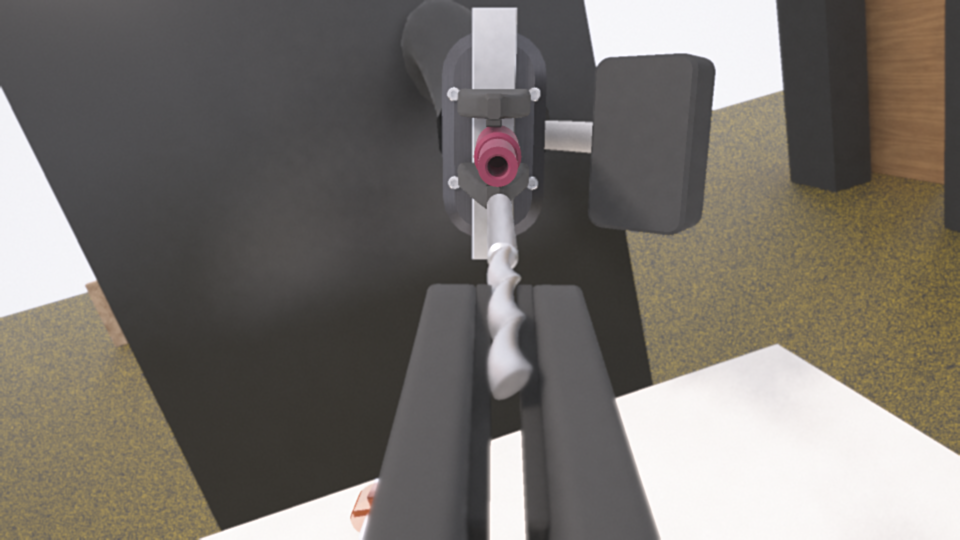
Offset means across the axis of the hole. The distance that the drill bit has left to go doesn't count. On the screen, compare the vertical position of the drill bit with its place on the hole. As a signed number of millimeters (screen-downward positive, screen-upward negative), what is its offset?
+3.0 mm

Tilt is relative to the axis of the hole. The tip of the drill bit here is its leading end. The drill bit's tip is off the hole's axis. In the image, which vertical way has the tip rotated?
Up

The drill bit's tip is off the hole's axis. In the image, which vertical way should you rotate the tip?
Down
